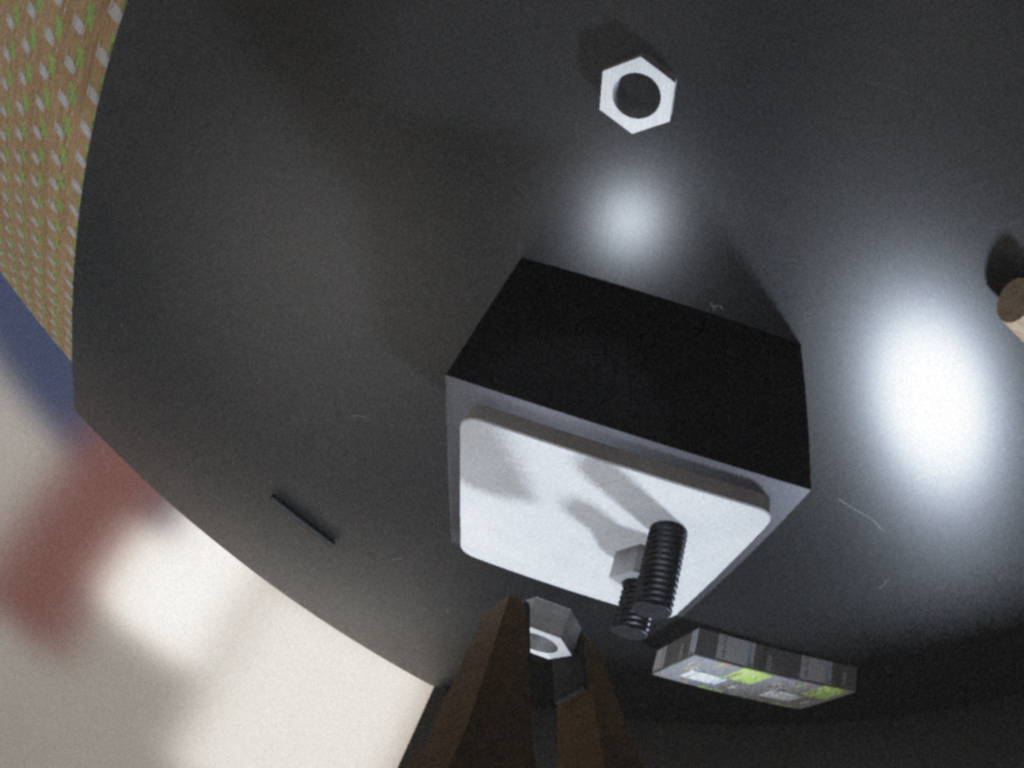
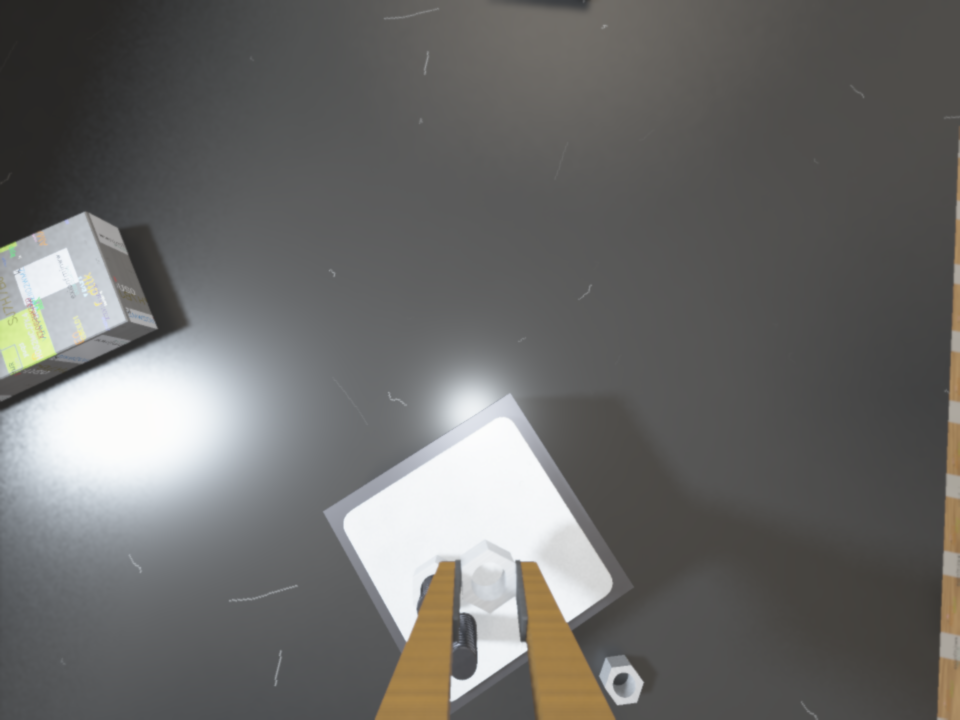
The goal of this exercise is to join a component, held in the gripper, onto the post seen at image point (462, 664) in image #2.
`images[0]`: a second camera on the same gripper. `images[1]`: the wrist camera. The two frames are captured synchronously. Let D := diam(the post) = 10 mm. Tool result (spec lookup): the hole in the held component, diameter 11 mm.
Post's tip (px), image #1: [651, 611]
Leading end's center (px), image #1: [548, 615]
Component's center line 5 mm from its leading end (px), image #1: [541, 631]
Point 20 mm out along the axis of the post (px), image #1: [630, 693]
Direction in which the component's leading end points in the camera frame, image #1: [0.35, -0.56, 0.75]
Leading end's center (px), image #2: [485, 568]
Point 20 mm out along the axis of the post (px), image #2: [460, 712]
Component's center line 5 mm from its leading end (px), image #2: [487, 575]
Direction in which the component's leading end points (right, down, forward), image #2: [-0.09, 0.06, 0.99]
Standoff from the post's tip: 1 mm
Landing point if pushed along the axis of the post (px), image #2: [485, 566]
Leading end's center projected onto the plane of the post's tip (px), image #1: [549, 611]

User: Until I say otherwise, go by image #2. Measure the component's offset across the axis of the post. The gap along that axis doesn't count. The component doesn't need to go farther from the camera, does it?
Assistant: Yes, it does.

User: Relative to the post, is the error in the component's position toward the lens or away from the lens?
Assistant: Toward the lens

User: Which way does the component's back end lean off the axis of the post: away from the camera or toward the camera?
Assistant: Away

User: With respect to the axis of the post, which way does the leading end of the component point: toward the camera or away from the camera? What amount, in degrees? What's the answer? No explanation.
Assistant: 4° toward

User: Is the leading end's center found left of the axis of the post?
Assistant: No

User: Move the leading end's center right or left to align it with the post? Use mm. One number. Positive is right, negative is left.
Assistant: -8

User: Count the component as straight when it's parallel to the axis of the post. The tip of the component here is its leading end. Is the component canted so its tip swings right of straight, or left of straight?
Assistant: Left

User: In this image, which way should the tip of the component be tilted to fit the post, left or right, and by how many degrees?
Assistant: Right, 5 degrees
